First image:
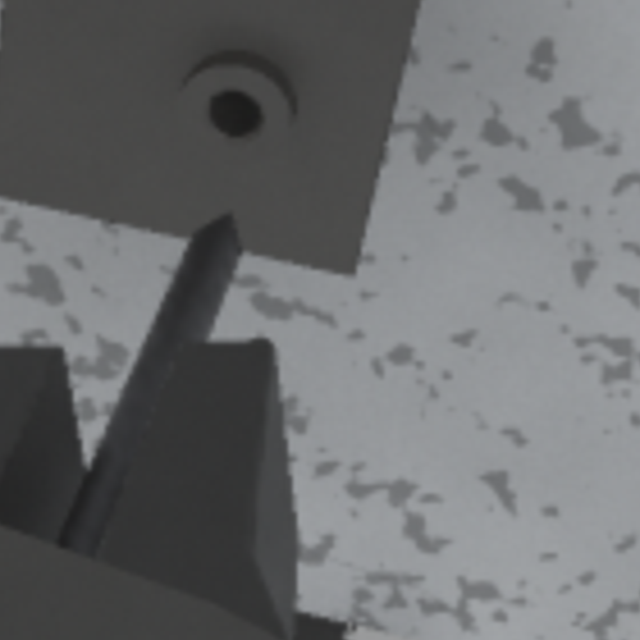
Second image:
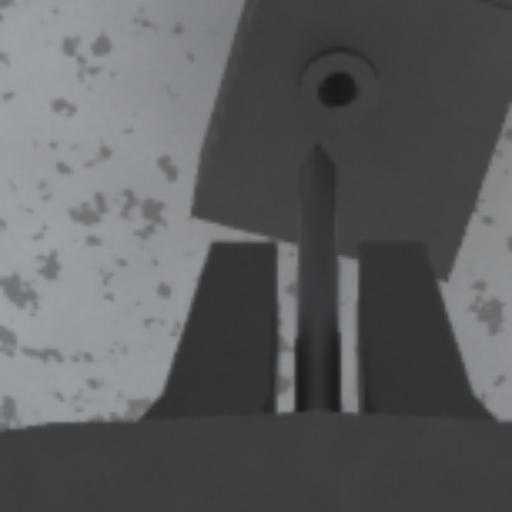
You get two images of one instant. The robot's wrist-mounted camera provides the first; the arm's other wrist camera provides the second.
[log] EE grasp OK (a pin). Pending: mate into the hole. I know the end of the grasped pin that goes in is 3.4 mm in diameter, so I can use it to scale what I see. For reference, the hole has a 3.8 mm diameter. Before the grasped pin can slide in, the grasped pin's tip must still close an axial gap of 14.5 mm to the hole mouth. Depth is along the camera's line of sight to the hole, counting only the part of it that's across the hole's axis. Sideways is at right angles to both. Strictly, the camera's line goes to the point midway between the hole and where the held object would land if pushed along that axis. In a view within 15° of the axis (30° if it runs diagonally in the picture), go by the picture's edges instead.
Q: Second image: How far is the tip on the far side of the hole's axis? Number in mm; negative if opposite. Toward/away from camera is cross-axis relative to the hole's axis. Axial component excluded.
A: 0.5
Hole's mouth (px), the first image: [233, 117]
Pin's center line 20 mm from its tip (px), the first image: [166, 363]
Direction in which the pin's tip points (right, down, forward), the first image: [0.00, -0.52, 0.85]
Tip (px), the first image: [229, 215]

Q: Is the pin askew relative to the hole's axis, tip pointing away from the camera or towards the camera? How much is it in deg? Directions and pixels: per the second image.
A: 8 degrees towards
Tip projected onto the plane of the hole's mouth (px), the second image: [314, 97]
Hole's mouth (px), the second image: [339, 91]
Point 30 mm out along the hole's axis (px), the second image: [352, 201]
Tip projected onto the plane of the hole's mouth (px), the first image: [267, 107]

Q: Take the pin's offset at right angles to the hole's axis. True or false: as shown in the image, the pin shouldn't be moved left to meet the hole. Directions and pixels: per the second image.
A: True

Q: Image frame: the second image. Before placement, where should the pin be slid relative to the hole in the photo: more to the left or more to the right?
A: It should be slid more to the right.
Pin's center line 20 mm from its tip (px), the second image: [317, 258]
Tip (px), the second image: [317, 145]
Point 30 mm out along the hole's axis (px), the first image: [142, 367]

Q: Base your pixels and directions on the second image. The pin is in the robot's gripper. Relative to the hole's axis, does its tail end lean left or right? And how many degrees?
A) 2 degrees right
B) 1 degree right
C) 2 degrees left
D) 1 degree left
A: C

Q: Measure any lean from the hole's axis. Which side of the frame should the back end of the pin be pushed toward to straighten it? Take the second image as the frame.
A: Right
